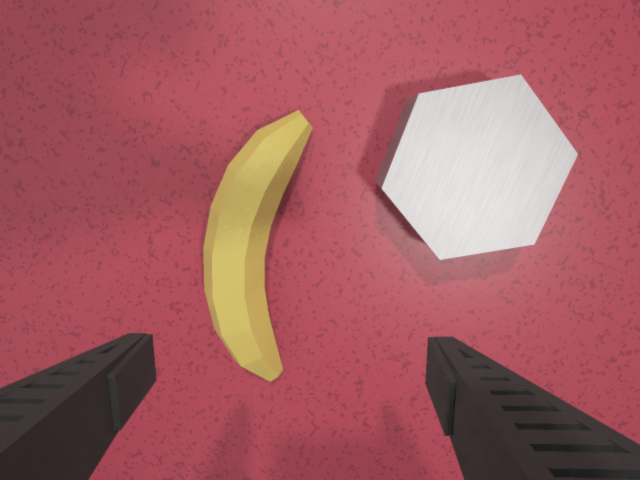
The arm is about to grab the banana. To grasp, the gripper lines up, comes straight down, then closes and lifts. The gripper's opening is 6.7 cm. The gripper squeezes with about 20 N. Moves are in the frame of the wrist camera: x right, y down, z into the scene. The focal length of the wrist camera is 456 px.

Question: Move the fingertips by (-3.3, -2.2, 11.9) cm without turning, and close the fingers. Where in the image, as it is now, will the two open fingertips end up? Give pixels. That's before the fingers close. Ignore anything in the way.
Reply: (175, 253) and (306, 254)

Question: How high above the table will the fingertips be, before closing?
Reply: 0.7 cm

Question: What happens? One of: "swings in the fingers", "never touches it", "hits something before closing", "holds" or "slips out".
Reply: holds

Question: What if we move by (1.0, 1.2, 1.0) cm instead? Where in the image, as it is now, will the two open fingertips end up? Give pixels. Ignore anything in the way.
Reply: (207, 391) and (456, 394)

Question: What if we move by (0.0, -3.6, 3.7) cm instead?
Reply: (195, 218) and (399, 219)

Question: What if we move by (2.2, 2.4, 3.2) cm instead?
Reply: (261, 406) and (473, 409)

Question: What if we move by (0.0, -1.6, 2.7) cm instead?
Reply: (186, 283) and (405, 285)

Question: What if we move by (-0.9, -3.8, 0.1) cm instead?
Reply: (122, 205) and (390, 207)

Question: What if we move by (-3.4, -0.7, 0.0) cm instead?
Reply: (16, 330) and (285, 333)

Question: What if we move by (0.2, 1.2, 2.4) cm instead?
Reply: (192, 377) and (415, 380)
